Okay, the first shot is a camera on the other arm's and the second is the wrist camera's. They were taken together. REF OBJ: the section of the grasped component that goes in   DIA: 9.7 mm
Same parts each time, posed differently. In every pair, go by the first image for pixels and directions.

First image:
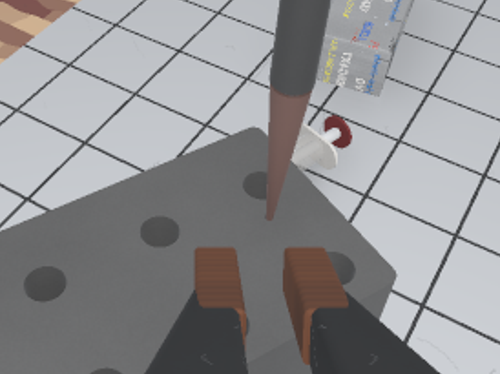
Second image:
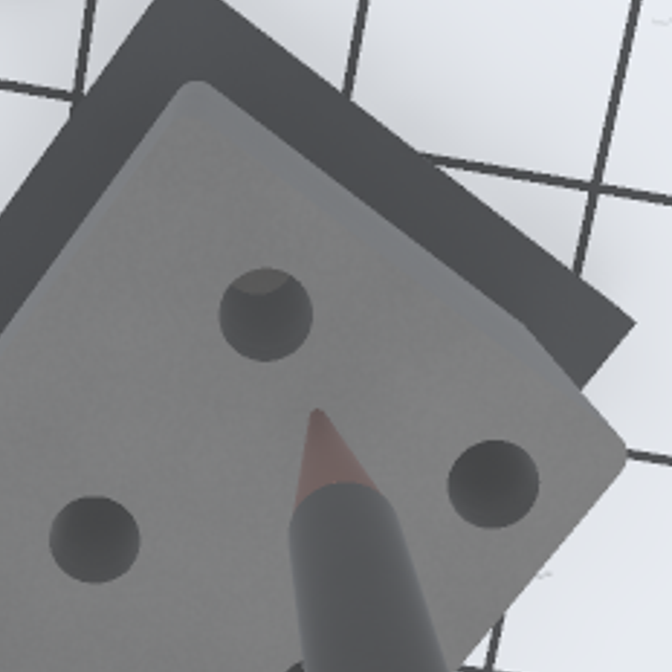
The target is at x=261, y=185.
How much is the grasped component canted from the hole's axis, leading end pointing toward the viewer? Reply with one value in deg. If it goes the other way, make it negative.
0
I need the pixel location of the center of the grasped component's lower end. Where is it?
x=269, y=218
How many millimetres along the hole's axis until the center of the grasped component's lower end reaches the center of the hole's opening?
1.2 mm

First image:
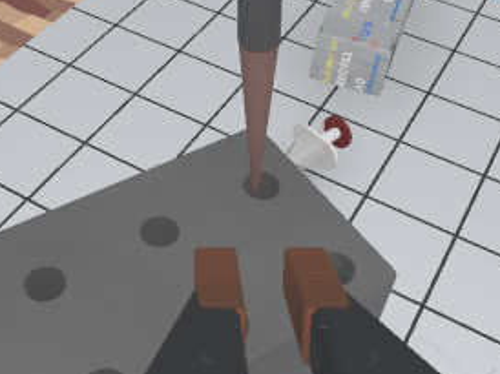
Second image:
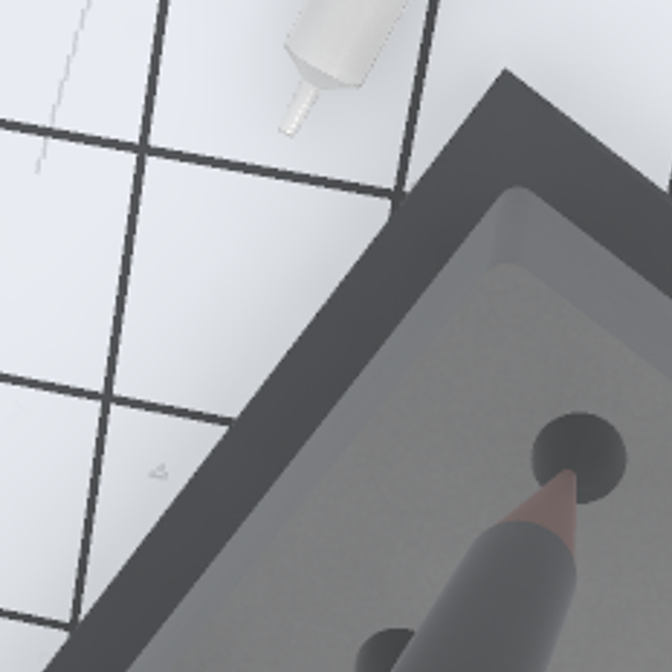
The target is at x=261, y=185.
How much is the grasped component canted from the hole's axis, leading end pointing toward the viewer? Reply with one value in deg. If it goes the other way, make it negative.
5
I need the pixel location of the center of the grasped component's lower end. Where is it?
x=255, y=188
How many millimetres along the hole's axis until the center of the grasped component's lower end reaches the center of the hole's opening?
0.3 mm
